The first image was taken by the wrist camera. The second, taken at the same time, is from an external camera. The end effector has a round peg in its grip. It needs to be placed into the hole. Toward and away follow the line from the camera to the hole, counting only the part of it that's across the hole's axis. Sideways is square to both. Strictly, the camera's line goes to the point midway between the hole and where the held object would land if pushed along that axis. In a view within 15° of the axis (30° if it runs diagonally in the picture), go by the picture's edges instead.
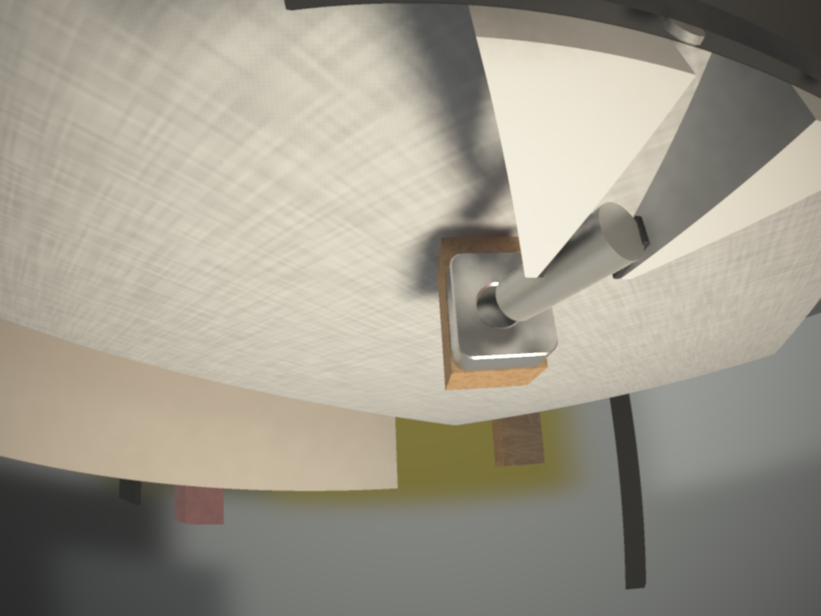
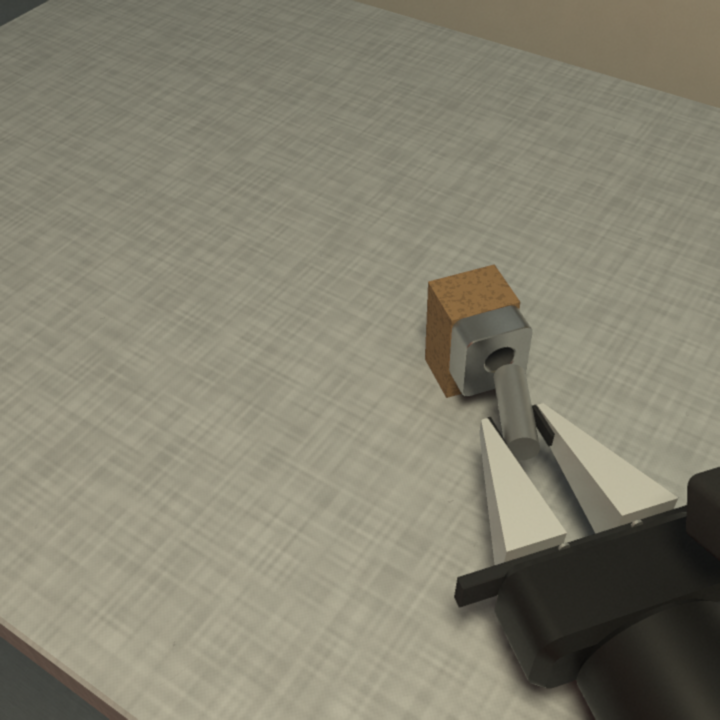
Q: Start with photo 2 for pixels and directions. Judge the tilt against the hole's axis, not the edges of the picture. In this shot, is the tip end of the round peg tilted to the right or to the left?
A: It's tilted to the right.
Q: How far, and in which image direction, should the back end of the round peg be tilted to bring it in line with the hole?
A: 15° to the right
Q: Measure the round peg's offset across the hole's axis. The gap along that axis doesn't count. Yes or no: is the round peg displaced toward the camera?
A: Yes
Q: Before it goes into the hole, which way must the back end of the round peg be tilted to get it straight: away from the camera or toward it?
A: The back end must be tilted 13° away from the camera.
